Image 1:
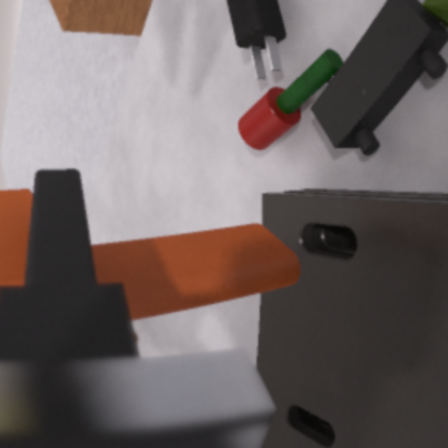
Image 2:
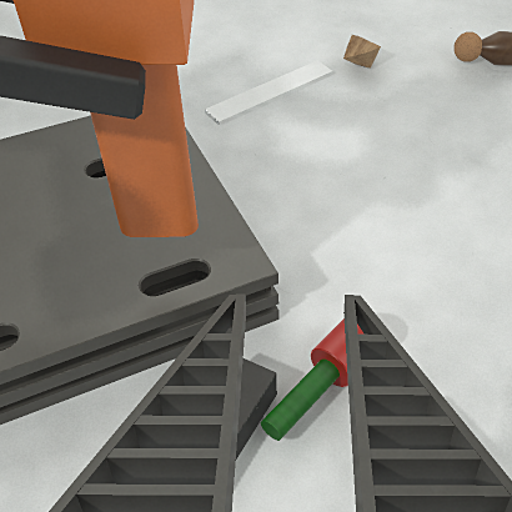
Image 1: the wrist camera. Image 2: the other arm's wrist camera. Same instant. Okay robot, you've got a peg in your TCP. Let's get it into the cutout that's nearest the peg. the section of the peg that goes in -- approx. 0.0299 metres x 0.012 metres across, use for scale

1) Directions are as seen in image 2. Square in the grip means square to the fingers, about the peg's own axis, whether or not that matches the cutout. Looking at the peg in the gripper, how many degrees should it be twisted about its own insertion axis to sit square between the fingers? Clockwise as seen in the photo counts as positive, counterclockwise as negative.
-6°

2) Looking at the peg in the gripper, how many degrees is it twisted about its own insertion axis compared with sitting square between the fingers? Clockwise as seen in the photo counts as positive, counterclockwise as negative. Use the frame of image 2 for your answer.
6°

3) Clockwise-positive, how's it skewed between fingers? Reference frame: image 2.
+6°

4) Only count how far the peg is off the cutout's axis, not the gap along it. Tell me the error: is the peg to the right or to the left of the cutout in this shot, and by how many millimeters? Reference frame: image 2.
To the left, 2.2 millimeters

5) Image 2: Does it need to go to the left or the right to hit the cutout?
right

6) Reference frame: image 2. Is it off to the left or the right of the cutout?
left

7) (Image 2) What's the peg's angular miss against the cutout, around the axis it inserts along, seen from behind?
24 degrees clockwise
